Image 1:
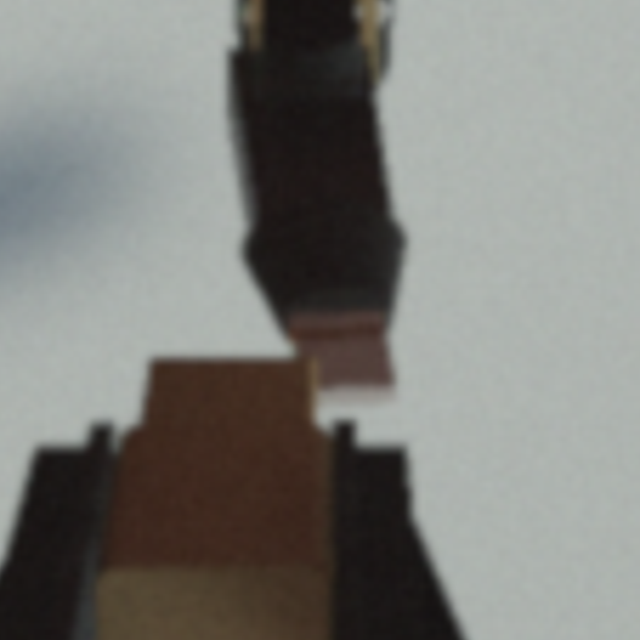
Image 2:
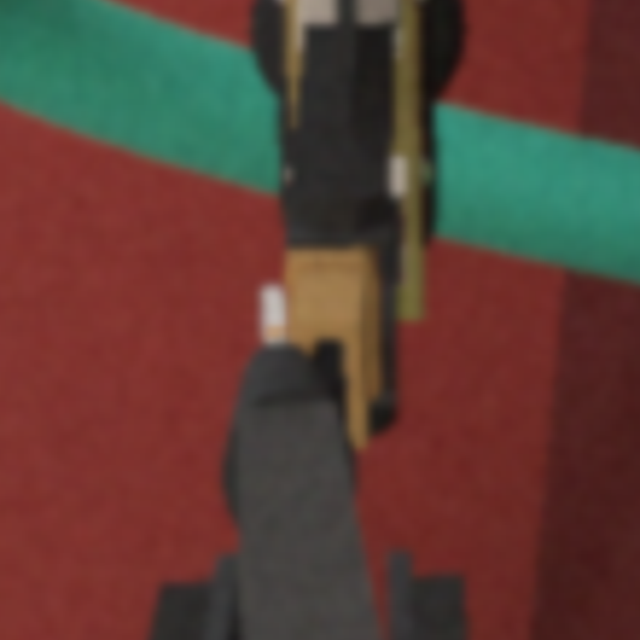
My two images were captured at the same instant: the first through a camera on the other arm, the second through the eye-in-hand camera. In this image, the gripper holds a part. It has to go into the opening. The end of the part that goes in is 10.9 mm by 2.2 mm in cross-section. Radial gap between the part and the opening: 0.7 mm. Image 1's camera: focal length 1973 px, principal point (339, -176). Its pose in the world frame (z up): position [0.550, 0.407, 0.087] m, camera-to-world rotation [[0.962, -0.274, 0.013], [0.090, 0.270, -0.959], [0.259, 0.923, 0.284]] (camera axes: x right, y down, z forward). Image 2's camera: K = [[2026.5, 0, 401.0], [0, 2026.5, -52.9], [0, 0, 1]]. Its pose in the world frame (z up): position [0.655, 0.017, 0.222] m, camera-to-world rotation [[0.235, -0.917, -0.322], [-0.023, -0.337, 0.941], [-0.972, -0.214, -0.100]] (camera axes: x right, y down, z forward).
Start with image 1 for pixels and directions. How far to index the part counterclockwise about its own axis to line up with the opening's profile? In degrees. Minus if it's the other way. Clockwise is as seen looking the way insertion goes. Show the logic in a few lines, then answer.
Across its tip, its midline runs from (300, 399) to (395, 394)
Matched to the opening, that would run from (300, 399) to (396, 394)
So it's rolled about 1° counterclockwise
Answer: -1
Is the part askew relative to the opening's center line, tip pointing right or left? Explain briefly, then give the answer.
Tip at (348, 396)
50 mm back along its center line: (310, 158)
If it were straight, that would be at (343, 193)
The difference has a component of 34.3 px left
At about 7.63 px/mm, that's 34.3 / 7.63 = 4.5 mm
Its rear end leans asin(4.5 / 50) = 5° that way, so its tip points right
Answer: Right
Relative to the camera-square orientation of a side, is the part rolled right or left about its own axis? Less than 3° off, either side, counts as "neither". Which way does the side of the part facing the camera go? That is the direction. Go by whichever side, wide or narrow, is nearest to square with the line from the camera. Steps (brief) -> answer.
Across its tip, its midline runs from (300, 399) to (395, 394)
Square to the camera, that would run from (300, 405) to (395, 388)
So it's rolled about 8° right
Answer: Right
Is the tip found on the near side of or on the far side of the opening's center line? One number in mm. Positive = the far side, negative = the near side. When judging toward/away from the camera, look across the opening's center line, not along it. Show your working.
Image 1: tip at (348, 396), opening at (233, 391)
Image 2: tip at (275, 328), opening at (329, 387)
Let g be the gap along the axis, d the offset away from image 1's camera, and s the offset to the right in image 1
s ≈ 12.0 mm
In image 1 it looks 0.3 mm out along the axis: 0.51 g - 0.86 d + 0.05 s = 0.3
In image 2 it looks -6.7 mm across the axis (right is positive): -0.99 d - 0.12 s = -6.7
Solving: g = 8.4 mm, d = 5.3 mm
Answer: 5.3
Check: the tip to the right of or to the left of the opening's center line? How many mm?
Right, 12.0 mm
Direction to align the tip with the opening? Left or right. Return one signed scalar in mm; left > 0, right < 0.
12.0
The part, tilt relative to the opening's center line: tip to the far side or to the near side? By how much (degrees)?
Far side, 6°
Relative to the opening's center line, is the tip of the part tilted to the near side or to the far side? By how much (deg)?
Far side, 6°
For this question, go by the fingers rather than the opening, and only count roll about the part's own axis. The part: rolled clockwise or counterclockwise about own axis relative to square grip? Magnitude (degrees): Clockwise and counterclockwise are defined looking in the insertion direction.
0°
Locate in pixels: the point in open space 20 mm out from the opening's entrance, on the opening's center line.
(241, 296)
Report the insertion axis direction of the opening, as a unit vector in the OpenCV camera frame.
[0.01, 0.26, -0.97]
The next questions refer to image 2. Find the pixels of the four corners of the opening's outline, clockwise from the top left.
(313, 340), (343, 340), (346, 432), (316, 433)
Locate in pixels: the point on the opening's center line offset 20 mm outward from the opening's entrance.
(324, 471)
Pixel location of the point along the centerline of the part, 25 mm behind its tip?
(287, 452)
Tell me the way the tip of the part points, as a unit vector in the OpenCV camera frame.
[-0.11, -0.34, 0.93]
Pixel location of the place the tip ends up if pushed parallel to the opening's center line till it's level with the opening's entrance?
(278, 297)
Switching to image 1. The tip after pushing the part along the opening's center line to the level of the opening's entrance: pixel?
(349, 439)
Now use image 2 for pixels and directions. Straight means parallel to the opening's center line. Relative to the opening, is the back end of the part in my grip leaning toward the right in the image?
Yes
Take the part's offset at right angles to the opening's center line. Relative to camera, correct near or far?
Far
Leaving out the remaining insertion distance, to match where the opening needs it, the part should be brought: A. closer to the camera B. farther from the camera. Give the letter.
B
